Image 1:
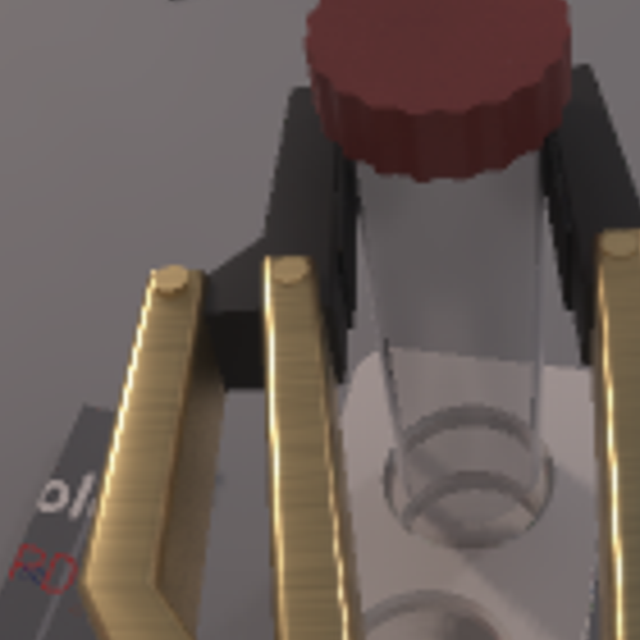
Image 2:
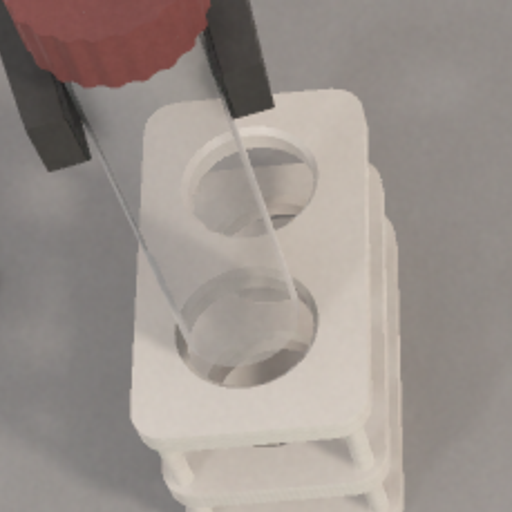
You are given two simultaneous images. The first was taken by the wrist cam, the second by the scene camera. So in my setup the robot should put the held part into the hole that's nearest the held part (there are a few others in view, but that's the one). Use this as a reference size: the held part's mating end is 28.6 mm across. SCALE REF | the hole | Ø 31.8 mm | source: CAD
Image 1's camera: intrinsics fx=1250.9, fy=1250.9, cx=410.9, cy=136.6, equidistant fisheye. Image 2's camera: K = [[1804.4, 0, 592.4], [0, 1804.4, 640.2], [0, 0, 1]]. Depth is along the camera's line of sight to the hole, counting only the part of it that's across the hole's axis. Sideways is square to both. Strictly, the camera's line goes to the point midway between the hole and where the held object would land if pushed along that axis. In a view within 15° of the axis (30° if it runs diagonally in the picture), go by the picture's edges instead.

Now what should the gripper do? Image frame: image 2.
It's lined up and straight, so slide it straight in.
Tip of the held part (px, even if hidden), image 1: x=469, y=463
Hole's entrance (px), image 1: x=468, y=476
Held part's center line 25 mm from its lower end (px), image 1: x=464, y=393
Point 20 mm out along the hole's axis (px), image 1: x=464, y=423
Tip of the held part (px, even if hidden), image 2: x=241, y=318
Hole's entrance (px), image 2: x=246, y=326
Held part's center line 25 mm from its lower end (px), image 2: x=215, y=254
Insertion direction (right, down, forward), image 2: [0.06, 0.41, 0.91]
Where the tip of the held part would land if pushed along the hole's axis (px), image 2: x=245, y=328
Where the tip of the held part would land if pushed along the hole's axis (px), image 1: x=470, y=474
